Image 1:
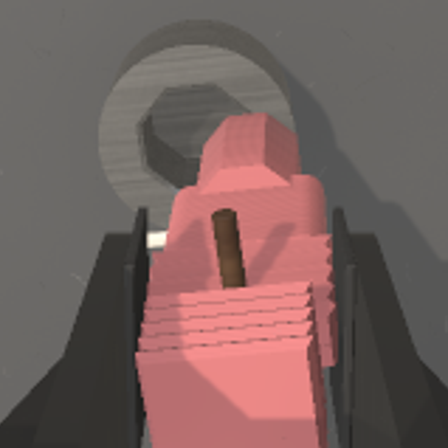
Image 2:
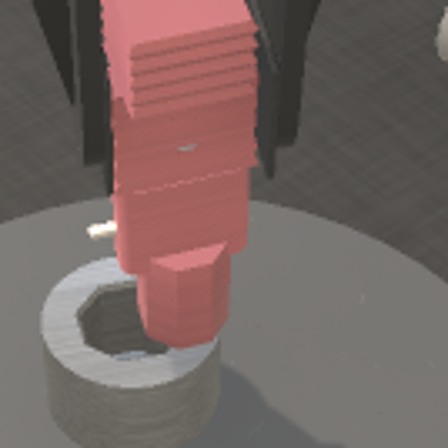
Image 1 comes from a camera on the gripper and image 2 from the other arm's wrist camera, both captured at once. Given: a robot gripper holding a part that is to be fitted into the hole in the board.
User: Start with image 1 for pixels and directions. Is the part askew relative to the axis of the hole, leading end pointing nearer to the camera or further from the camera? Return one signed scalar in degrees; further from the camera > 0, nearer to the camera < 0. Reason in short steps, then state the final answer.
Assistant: Leading end at (252, 155)
50 mm back along its center line: (238, 343)
If it were straight, that would be at (258, 307)
The difference has a component of 37.5 px further from the camera
At about 8.94 px/mm, that's 37.5 / 8.94 = 4.2 mm
Its back end leans asin(4.2 / 50) = 5° that way, so its leading end points nearer to the camera
Final answer: -5
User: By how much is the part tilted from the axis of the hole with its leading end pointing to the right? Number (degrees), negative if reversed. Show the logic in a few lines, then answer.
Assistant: Leading end at (252, 155)
50 mm back along its center line: (238, 343)
If it were straight, that would be at (258, 307)
The difference has a component of 18.7 px to the left
At about 9.8 px/mm, that's 18.7 / 9.8 = 1.9 mm
Its back end leans asin(1.9 / 50) = 2° that way, so its leading end points to the right
Final answer: +2
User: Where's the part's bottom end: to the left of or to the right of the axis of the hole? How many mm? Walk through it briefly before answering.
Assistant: Leading end at (252, 155), hole at (196, 141)
Gap along the axis ≈ 1.4 mm
Pushed straight in, it lands at (252, 152)
Its miss has a component of 56.3 px to the right
Scale that way ≈ 7.13 px/mm
Offset = 56.3 / 7.13 = 7.9 mm
Final answer: 7.9 mm right
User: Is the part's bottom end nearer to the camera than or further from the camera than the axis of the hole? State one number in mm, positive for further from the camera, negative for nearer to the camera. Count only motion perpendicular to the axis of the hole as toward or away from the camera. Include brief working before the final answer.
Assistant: Image 1: leading end at (252, 155), hole at (196, 141)
Image 2: leading end at (183, 315), hole at (131, 319)
Let g be the gap along the axis, d the offset away from image 1's camera, and s the offset to the right in image 1
s ≈ 7.9 mm
In image 1 it looks 1.2 mm out along the axis: 0.3 g + 0.95 d - 0.07 s = 1.2
In image 2 it looks 0.5 mm out along the axis: 0.68 g - 0.73 d + 0.07 s = 0.5
Solving: g = 1.4 mm, d = 1.4 mm
Final answer: +1.4
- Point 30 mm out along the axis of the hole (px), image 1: (189, 217)
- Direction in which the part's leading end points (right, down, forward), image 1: [0.04, -0.37, 0.93]
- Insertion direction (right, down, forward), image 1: [0.00, -0.30, 0.95]
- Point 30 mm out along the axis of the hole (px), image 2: (129, 173)
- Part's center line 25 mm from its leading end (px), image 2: (181, 206)
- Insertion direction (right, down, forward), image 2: [-0.03, 0.66, 0.75]
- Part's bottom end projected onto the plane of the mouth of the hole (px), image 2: (183, 321)
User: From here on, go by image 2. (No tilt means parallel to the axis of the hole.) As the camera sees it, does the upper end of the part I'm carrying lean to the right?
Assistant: No
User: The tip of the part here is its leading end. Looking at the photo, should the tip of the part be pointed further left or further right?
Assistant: It should be pointed further left.
